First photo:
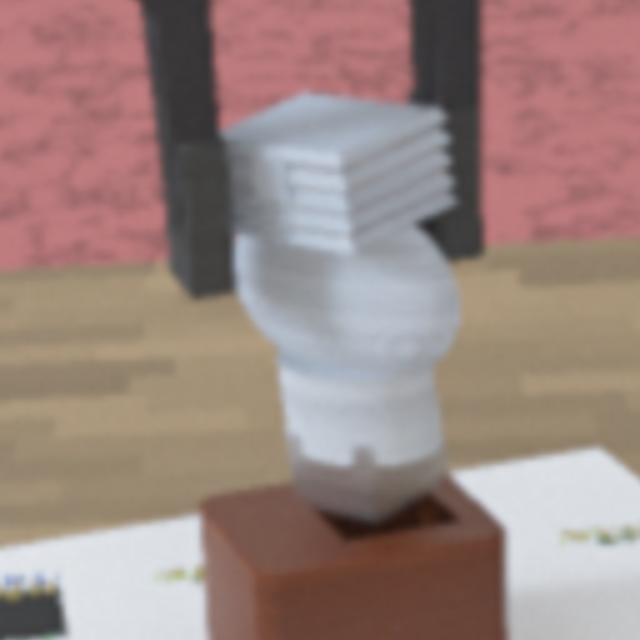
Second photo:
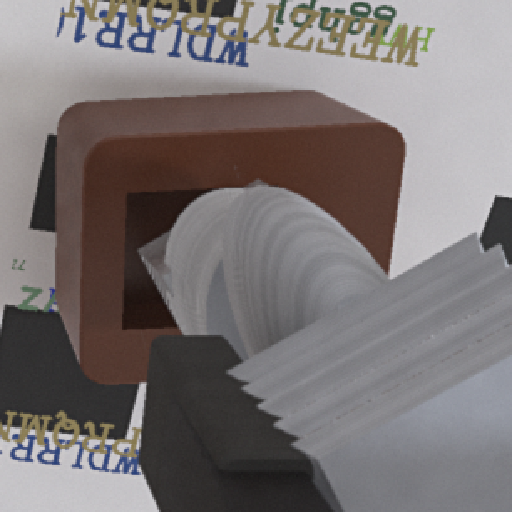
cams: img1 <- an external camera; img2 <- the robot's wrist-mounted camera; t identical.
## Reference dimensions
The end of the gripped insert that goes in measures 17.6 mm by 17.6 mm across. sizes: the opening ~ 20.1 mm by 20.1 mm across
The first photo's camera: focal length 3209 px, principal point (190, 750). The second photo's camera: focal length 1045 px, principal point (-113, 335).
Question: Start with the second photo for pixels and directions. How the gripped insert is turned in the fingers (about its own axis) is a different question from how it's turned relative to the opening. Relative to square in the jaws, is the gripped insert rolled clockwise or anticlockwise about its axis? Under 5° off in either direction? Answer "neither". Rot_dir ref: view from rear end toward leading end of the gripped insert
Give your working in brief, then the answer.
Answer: Across its leading end, its midline runs from (167, 289) to (265, 232)
Square in the fingers, that would run from (163, 263) to (269, 260)
So it's rolled about 32° anticlockwise
Final answer: Anticlockwise

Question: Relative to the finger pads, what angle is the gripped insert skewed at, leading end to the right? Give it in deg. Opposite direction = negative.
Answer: -5

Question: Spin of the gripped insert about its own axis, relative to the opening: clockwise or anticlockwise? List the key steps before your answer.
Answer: Across its leading end, its midline runs from (167, 289) to (265, 232)
Matched to the opening, that would run from (162, 265) to (269, 257)
So it's rolled about 28° anticlockwise
Final answer: Anticlockwise

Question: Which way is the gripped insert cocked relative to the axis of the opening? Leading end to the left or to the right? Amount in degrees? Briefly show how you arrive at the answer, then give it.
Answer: Leading end at (216, 261)
50 mm back along its center line: (420, 439)
If it were straight, that would be at (368, 436)
The difference has a component of 53.3 px to the right
At about 10.99 px/mm, that's 53.3 / 10.99 = 4.8 mm
Its rear end leans asin(4.8 / 50) = 6° that way, so its leading end points to the left
Final answer: Left, 6°

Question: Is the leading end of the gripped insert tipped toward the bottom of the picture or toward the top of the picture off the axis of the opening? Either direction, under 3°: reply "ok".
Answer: ok

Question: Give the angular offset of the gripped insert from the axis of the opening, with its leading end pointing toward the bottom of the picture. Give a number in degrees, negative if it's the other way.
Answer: 0

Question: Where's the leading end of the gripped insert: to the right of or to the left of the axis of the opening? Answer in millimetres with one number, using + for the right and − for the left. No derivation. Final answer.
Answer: 1.7

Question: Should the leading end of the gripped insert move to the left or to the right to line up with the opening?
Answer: Left
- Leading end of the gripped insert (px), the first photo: (373, 496)
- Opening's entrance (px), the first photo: (382, 510)
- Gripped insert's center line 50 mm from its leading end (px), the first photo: (331, 201)
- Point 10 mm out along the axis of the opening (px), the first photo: (380, 452)
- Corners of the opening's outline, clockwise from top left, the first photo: (304, 499), (418, 479), (462, 521), (344, 542)
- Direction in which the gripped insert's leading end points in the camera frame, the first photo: [0.15, 0.88, 0.45]
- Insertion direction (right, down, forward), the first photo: [0.06, 0.90, 0.44]
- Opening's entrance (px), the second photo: (197, 259)
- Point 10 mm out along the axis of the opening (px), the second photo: (217, 284)
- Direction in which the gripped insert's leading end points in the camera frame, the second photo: [-0.08, -0.39, 0.92]
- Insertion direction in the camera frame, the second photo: [0.01, -0.39, 0.92]
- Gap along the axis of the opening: 2.9 mm
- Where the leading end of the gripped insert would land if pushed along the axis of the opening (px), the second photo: (210, 254)
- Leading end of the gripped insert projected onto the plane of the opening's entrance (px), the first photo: (373, 513)

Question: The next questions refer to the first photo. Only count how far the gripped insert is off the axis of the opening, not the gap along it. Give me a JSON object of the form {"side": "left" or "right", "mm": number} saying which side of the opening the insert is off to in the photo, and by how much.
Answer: {"side": "left", "mm": 1.4}

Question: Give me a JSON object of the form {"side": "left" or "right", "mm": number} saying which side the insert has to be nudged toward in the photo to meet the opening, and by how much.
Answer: {"side": "right", "mm": 1.4}
